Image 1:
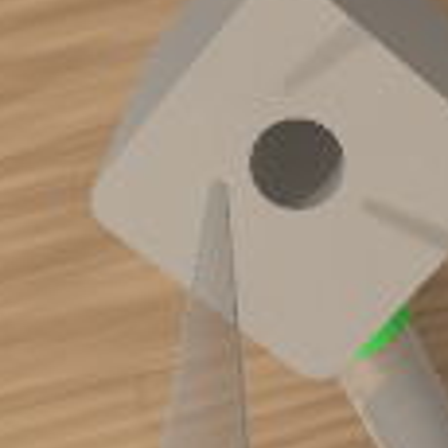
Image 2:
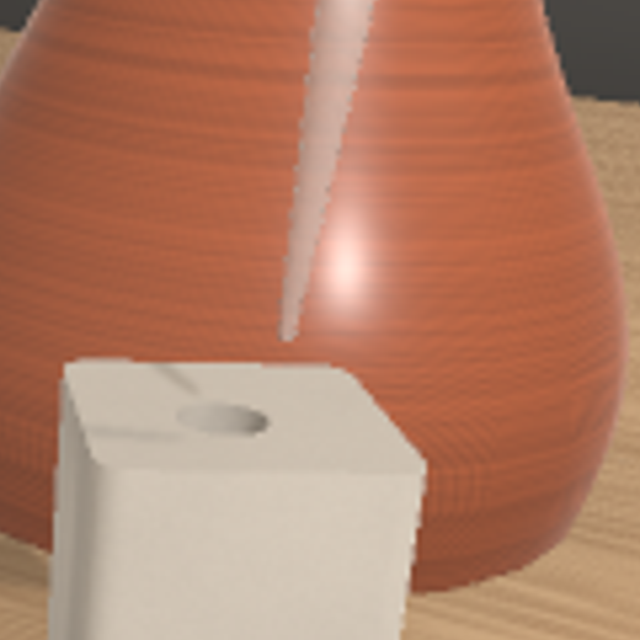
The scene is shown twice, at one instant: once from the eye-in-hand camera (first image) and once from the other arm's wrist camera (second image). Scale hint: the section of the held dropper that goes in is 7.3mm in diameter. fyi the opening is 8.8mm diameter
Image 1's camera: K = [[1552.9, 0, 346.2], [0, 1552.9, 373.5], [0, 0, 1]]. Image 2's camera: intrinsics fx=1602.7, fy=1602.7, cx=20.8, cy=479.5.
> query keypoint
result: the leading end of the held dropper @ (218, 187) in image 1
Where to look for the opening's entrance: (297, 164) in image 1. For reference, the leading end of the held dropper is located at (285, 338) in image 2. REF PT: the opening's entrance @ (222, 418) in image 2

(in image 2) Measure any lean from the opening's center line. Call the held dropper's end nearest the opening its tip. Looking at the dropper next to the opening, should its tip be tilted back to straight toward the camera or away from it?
Its tip should be tilted back away from the camera.

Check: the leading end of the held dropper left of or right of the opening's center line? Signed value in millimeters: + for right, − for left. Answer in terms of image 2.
+4.8

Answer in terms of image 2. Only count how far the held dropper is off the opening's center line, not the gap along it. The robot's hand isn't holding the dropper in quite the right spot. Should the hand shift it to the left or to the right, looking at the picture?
It should shift it to the left.

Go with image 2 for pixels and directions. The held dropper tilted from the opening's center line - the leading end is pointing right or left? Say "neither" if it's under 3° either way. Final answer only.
left

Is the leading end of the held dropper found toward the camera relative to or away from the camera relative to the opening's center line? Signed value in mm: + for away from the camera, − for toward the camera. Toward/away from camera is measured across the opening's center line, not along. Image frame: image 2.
-4.6
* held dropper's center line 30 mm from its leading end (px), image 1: (209, 381)
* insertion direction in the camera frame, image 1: [-0.02, -0.42, 0.91]
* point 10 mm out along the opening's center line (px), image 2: (232, 315)
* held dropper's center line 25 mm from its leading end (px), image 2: (337, 45)
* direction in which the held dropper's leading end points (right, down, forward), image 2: [-0.13, 0.96, 0.25]
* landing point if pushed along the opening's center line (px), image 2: (273, 441)
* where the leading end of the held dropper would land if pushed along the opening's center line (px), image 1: (224, 154)

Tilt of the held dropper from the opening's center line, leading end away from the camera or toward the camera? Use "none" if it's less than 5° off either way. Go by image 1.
toward

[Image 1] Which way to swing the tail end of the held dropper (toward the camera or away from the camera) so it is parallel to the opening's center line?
toward

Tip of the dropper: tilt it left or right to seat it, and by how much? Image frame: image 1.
Right by 3°
